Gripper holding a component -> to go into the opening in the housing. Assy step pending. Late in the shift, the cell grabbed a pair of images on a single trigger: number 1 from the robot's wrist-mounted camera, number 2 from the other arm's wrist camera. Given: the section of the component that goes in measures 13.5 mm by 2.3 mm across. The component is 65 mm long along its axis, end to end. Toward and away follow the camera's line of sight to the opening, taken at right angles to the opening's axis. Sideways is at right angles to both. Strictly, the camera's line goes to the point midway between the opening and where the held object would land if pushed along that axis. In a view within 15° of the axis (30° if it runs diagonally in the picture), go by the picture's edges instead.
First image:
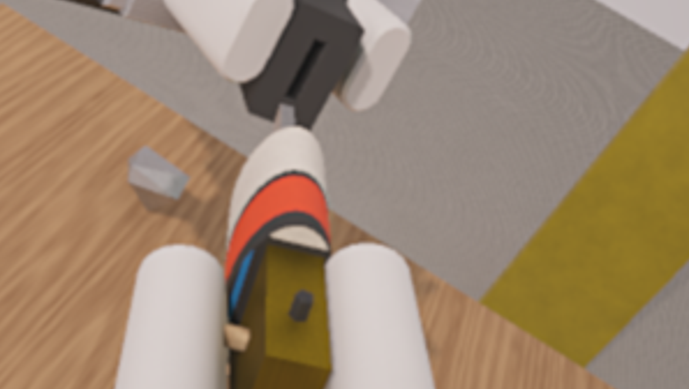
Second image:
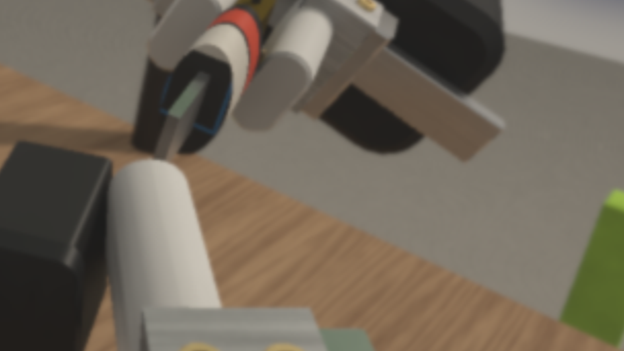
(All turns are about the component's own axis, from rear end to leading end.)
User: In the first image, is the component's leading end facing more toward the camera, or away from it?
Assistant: away
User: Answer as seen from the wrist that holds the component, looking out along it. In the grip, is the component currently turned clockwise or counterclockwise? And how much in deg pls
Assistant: 16 degrees clockwise
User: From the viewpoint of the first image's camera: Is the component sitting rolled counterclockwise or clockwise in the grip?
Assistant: clockwise
